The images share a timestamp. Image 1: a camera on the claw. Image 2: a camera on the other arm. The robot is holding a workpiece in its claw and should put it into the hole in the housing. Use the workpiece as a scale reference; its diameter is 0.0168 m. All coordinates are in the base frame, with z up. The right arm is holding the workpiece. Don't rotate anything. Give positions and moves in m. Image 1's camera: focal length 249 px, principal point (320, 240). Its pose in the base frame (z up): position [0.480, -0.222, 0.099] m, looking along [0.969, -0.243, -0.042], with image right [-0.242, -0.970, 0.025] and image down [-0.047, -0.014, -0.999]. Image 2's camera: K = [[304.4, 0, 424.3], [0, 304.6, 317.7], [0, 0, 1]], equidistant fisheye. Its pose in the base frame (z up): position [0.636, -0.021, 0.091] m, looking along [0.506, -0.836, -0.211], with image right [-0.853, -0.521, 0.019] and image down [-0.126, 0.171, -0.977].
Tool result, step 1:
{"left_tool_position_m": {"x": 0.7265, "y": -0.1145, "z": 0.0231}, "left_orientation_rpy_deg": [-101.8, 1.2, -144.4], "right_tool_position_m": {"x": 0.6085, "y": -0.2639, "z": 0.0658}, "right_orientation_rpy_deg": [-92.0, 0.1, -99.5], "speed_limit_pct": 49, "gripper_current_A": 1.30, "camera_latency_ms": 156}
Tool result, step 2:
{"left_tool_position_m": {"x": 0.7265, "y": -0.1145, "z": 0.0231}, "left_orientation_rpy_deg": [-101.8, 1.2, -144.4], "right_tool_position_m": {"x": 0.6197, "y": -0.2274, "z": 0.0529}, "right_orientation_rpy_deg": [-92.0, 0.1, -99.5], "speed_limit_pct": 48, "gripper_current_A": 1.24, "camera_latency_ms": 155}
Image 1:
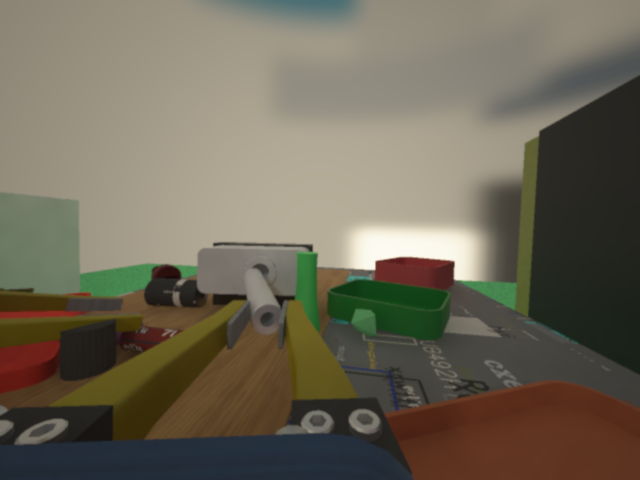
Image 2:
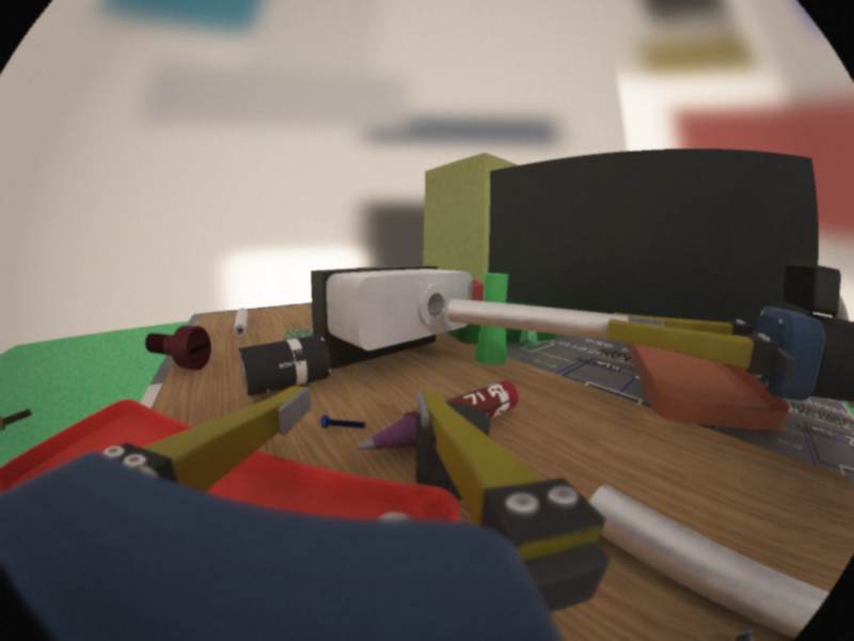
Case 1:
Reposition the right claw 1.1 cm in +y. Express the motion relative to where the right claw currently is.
{"x": 0.0000, "y": 0.0110, "z": 0.0000}
